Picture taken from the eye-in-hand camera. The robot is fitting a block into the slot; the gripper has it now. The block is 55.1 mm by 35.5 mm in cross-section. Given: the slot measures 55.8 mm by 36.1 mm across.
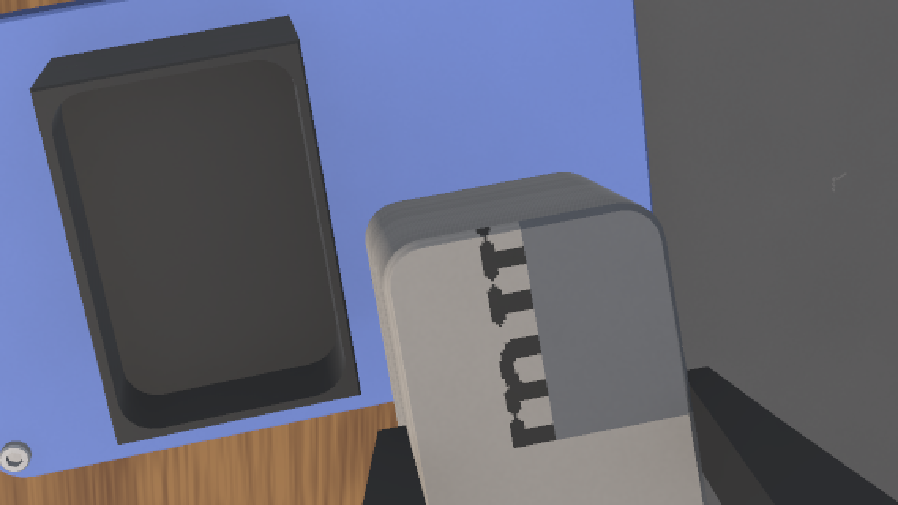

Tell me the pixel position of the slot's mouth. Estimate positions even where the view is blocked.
(205, 251)

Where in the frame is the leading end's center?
(506, 364)

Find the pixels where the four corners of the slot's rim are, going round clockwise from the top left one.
(43, 98), (290, 53), (350, 388), (125, 435)

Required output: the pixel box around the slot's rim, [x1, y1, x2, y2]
[43, 53, 350, 435]

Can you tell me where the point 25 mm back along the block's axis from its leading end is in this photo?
(547, 427)

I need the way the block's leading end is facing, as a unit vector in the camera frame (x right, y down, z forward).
[-0.05, -0.06, 1.00]

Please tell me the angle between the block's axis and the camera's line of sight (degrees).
21°

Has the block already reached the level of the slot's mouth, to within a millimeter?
No

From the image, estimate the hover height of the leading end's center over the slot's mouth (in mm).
10.2 mm

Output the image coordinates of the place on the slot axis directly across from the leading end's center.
(204, 279)

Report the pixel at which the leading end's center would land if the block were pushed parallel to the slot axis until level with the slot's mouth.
(488, 332)

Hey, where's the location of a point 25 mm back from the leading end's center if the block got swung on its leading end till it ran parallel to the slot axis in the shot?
(558, 459)

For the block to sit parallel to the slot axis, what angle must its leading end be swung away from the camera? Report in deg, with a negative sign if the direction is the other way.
-11

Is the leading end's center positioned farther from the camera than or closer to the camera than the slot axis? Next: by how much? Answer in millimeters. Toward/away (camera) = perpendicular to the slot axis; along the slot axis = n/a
Farther, 27.6 mm

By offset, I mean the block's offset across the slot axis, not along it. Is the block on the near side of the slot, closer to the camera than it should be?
No

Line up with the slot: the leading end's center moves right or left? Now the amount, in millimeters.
Left, 38.6 mm

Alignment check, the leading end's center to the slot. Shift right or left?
Left

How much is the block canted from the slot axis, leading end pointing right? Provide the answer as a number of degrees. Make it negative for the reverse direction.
+1

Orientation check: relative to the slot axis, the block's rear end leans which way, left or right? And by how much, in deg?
Left, 1°
